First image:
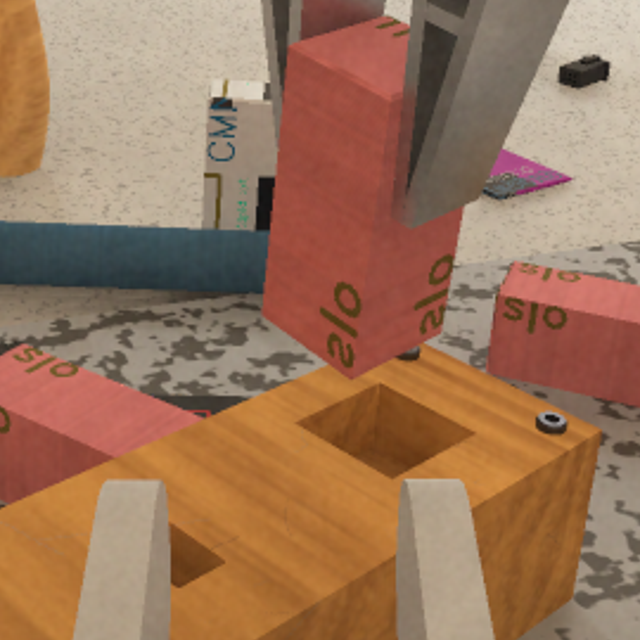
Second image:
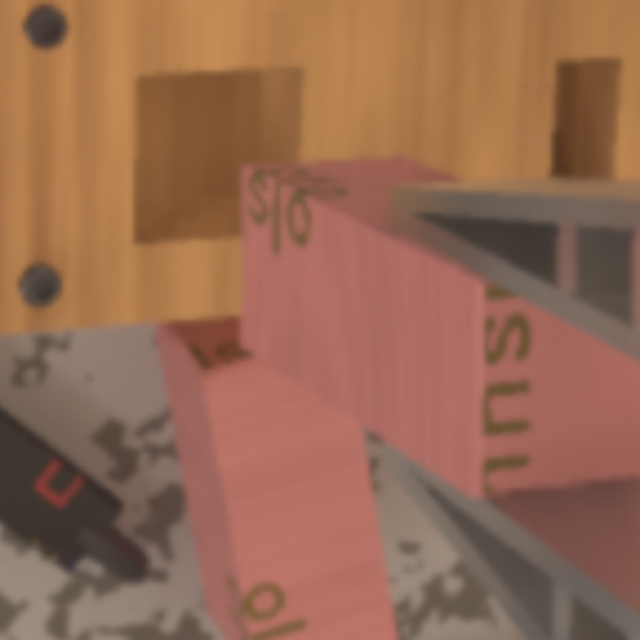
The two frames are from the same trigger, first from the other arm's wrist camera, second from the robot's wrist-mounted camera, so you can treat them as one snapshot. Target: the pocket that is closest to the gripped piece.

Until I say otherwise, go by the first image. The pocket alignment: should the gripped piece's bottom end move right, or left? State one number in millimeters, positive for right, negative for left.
6.4

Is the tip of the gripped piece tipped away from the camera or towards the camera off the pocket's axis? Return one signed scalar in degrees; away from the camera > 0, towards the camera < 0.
8.7

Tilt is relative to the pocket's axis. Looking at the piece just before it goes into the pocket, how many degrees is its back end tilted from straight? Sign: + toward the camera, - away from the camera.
+8.7°

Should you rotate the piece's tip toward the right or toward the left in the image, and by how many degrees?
Toward the right, 2.2°

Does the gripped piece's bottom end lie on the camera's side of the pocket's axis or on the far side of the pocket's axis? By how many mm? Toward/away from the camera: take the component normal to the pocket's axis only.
Camera's side, 1.1 mm

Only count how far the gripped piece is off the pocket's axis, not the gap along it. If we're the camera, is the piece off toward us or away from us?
toward us
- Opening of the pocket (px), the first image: [385, 428]
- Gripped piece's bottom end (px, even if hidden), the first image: [351, 327]
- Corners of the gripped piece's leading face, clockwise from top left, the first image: [266, 319], [351, 280], [434, 336], [350, 380]
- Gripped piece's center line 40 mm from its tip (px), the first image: [386, 74]
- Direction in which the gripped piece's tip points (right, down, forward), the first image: [-0.09, 0.86, 0.51]
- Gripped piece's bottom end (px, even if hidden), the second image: [320, 248]
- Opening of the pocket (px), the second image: [218, 155]
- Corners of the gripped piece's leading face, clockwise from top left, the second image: [245, 169], [395, 160], [392, 324], [243, 337]
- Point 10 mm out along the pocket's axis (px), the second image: [252, 188]
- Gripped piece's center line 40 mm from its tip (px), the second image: [551, 369]
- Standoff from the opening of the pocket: 16.4 mm
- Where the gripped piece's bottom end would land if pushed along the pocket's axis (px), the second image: [259, 190]
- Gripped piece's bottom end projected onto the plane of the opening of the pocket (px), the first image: [341, 427]

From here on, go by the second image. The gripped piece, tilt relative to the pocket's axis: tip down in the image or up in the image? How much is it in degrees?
Down, 7.1 degrees
